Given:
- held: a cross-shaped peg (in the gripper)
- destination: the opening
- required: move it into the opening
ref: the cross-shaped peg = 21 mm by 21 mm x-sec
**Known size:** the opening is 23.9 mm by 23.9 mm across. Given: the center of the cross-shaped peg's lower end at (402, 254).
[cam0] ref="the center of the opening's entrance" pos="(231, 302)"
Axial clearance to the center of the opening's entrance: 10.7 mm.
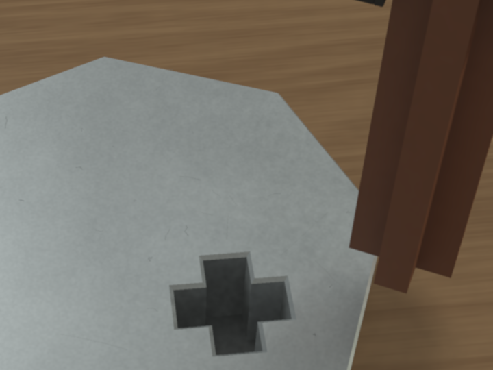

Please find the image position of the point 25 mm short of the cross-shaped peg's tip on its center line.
(422, 168)
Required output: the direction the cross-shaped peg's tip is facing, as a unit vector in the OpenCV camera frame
[0.02, 0.67, 0.74]
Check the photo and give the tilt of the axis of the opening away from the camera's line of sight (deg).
34 degrees
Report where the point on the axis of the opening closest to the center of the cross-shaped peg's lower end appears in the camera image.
(233, 272)
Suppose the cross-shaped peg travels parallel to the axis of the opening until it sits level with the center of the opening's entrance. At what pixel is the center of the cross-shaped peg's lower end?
(394, 284)
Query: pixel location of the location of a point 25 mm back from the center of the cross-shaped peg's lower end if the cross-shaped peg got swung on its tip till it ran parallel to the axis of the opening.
(423, 175)
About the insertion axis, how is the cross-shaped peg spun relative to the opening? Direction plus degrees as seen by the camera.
CW 28°
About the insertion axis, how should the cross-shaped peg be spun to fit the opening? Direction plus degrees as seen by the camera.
CCW 28°
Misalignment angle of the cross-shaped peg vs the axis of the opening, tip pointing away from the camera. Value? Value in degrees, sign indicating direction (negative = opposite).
-4
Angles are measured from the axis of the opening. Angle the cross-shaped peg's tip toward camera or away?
away
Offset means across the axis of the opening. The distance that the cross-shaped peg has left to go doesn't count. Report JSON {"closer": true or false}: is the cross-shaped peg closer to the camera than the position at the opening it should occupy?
{"closer": false}
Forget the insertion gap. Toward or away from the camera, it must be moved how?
Toward the camera
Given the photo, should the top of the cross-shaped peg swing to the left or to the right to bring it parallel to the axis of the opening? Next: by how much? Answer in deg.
right, 1 degree
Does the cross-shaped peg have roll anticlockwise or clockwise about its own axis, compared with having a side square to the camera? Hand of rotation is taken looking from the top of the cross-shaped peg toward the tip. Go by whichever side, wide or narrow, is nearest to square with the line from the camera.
clockwise
